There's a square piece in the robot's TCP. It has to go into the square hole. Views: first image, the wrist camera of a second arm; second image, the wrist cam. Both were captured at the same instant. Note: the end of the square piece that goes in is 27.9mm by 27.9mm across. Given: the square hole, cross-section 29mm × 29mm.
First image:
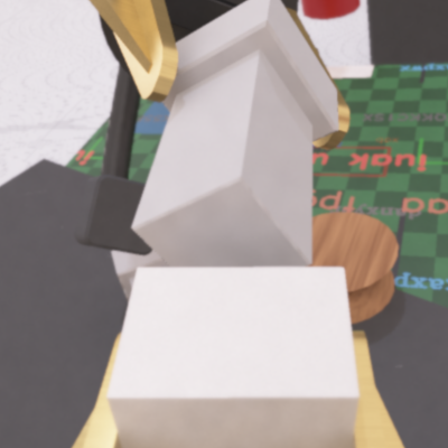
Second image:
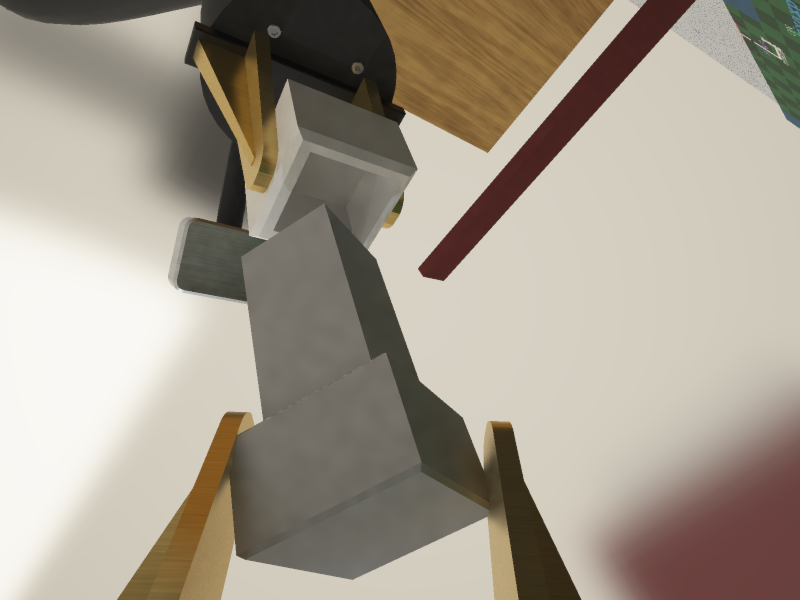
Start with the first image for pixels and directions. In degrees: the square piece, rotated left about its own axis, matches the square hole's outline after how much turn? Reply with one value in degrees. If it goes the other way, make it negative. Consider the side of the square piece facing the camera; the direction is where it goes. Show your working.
Across its tip, its midline runs from (173, 269) to (276, 225)
Matched to the square hole, that would run from (160, 245) to (285, 250)
So it's rolled about 32° left
Final answer: -32

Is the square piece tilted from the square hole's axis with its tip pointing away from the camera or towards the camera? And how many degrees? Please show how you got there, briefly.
Tip at (222, 248)
50 mm back along its center line: (243, 121)
If it were straight, that would be at (234, 121)
The difference has a component of 0.8 px towards the camera
At about 3.06 px/mm, that's 0.8 / 3.06 = 0.3 mm
Its tail end leans asin(0.3 / 50) = 0° that way
Final answer: 0°

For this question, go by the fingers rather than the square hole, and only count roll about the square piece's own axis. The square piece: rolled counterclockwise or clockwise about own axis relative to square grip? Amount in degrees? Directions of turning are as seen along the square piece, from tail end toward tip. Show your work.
Across its tip, its midline runs from (173, 269) to (276, 225)
Square in the fingers, that would run from (197, 284) to (251, 207)
So it's rolled about 30° counterclockwise
Final answer: counterclockwise, 30°

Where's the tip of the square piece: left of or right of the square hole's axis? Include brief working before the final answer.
Tip at (222, 248), square hole at (248, 328)
Gap along the axis ≈ 13.4 mm
Pushed straight in, it lands at (218, 295)
Its miss has a component of 32.1 px left
Scale that way ≈ 4.94 px/mm
Offset = 32.1 / 4.94 = 6.5 mm
Final answer: left

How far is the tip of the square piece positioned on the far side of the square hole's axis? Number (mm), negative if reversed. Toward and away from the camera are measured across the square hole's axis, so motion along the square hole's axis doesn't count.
-9.6

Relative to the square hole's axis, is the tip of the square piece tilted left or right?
left

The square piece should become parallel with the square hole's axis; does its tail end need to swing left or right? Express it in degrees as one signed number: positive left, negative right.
+3

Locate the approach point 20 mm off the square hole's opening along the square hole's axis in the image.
(251, 259)

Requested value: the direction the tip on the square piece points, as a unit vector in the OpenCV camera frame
[-0.04, 0.63, -0.78]

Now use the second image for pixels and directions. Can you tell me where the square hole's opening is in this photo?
(336, 206)

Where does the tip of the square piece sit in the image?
(311, 256)

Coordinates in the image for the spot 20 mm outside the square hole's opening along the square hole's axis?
(347, 251)

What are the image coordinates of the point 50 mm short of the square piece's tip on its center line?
(348, 403)

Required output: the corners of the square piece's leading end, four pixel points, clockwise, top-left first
(243, 255), (323, 204), (373, 258), (301, 301)

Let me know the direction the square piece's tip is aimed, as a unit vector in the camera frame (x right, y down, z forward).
[-0.27, -0.73, 0.63]

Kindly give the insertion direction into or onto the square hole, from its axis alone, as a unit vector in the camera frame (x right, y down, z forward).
[-0.23, -0.72, 0.65]

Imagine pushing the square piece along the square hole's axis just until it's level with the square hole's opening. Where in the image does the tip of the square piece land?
(306, 227)
